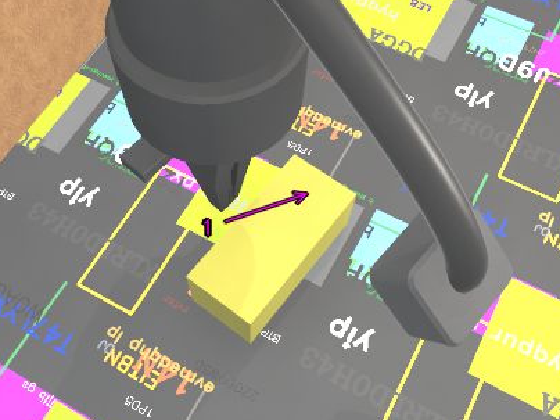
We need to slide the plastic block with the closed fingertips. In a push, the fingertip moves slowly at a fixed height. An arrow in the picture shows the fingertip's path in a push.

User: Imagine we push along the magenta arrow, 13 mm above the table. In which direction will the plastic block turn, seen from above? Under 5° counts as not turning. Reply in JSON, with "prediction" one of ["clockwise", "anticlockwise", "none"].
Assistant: {"prediction": "clockwise"}
